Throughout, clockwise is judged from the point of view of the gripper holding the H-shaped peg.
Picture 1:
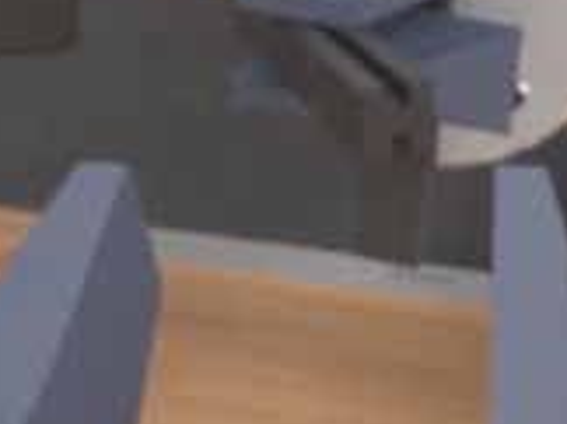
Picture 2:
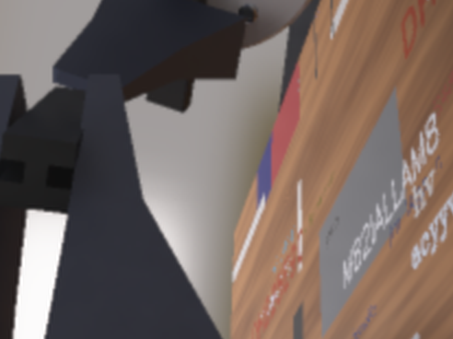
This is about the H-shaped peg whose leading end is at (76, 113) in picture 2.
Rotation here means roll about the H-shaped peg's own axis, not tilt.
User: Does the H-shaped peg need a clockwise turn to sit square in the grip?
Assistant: no
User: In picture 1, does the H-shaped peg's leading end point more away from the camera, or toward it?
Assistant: toward
